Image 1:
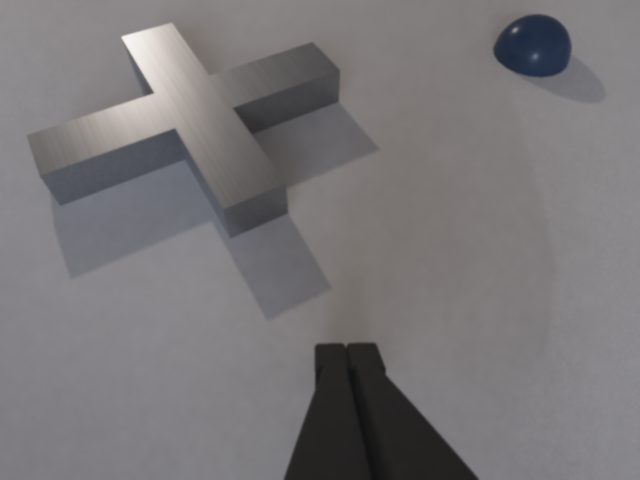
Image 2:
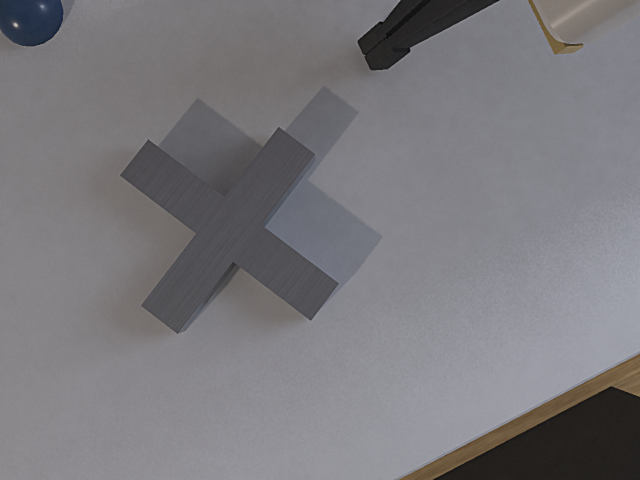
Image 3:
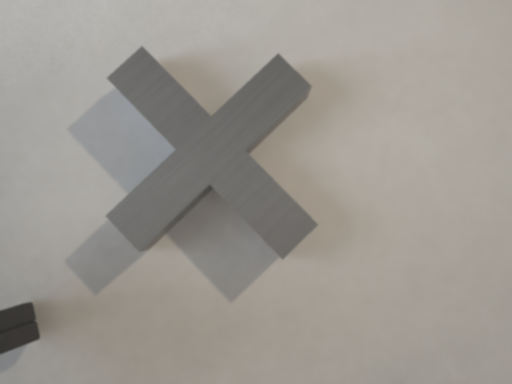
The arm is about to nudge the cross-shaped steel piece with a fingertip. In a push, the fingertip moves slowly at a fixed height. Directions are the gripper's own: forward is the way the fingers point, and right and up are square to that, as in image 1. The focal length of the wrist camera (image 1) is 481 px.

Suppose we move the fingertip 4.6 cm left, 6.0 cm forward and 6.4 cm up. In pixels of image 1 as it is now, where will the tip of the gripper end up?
(224, 166)

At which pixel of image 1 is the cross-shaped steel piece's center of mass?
(197, 116)

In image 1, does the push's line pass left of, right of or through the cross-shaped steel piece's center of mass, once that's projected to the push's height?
Through it

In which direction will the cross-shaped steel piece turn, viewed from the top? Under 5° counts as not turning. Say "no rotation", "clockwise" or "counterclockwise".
no rotation
